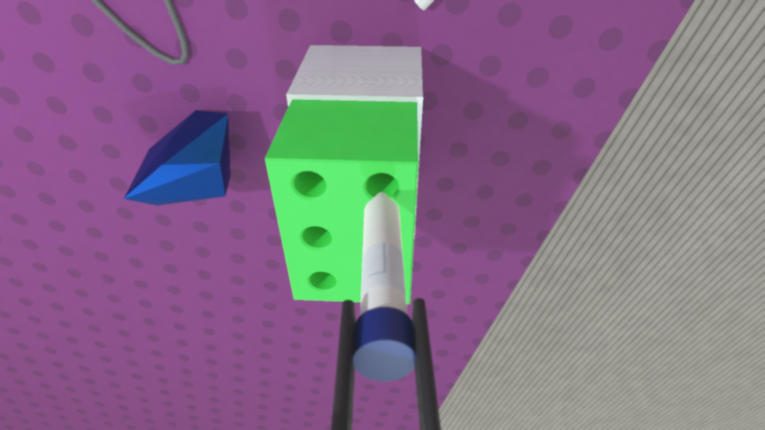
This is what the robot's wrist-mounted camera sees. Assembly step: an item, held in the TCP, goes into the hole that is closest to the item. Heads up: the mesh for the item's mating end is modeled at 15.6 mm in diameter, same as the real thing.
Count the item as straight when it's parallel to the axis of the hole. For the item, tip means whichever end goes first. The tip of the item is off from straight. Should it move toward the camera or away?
toward
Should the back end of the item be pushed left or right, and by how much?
Left, 3.1°
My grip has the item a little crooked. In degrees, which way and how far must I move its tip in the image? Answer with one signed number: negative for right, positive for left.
-3.1°
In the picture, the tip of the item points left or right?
left
